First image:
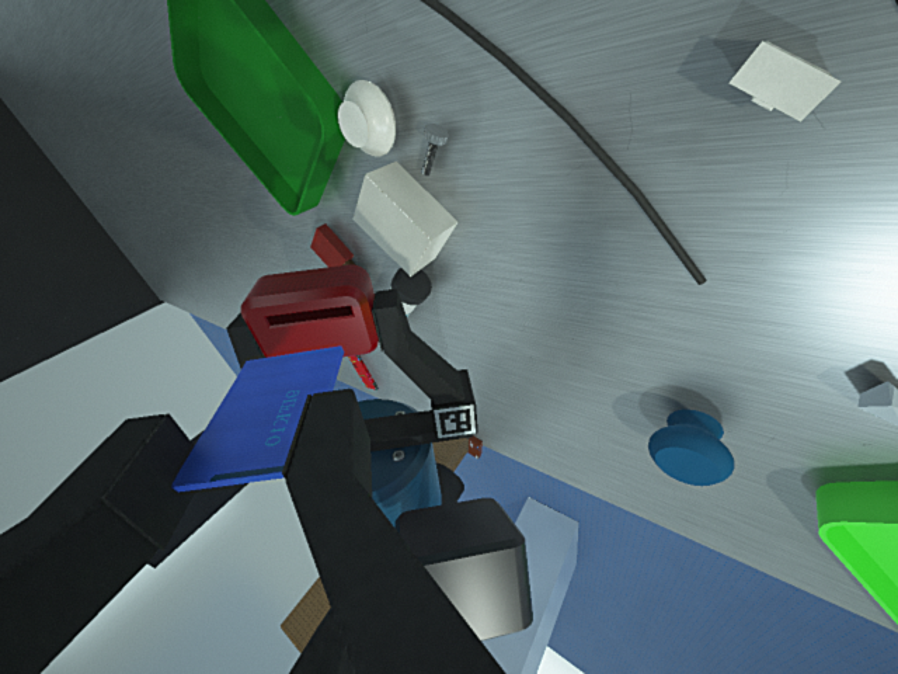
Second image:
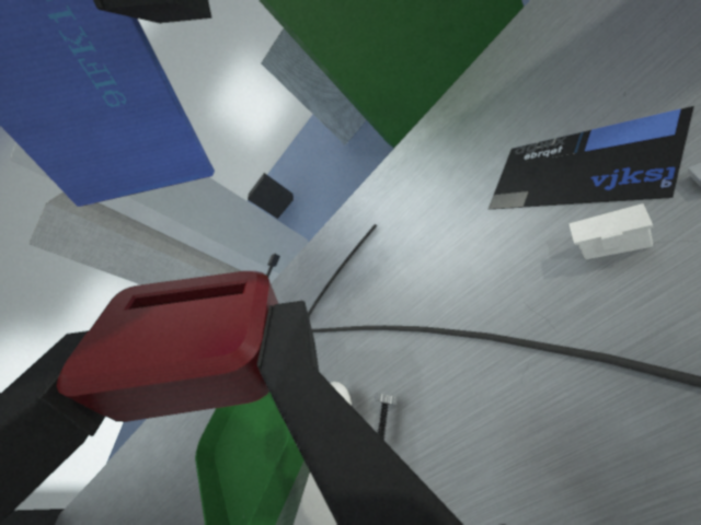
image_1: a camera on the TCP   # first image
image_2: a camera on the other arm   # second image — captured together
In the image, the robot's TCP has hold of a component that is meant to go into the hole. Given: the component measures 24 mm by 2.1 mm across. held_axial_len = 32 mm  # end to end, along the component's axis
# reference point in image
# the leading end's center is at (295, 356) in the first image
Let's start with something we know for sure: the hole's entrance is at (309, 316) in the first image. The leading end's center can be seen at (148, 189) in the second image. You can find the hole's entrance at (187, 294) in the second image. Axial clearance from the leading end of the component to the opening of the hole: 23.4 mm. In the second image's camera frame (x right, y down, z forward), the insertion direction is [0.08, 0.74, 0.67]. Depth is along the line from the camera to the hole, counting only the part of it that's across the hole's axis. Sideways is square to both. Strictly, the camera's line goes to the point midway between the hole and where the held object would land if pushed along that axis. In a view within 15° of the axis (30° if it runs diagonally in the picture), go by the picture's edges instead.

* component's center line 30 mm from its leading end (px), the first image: (243, 470)
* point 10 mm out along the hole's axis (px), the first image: (302, 337)
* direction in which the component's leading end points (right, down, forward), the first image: [-0.04, -0.63, 0.78]
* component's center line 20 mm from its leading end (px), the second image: (50, 51)
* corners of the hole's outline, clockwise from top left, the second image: (134, 296), (244, 281), (242, 292), (126, 308)
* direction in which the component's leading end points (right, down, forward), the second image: [0.15, 0.73, 0.67]
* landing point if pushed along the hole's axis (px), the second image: (204, 279)
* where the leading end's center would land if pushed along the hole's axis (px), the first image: (314, 303)
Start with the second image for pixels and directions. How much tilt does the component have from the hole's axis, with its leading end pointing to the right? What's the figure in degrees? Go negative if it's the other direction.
3.4
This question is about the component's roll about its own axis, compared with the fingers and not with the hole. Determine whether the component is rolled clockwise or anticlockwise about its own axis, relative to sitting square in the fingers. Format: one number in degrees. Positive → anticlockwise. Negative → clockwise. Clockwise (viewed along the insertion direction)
5.2
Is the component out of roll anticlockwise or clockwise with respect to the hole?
anticlockwise
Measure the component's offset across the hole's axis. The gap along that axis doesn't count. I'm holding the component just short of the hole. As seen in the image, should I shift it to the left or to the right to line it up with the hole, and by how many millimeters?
To the left, 4.7 mm
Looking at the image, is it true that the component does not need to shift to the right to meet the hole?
Yes
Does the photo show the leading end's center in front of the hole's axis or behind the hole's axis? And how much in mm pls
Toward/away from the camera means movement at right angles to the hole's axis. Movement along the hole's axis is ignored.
behind, 2.0 mm
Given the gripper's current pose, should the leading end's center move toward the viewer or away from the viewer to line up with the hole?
toward
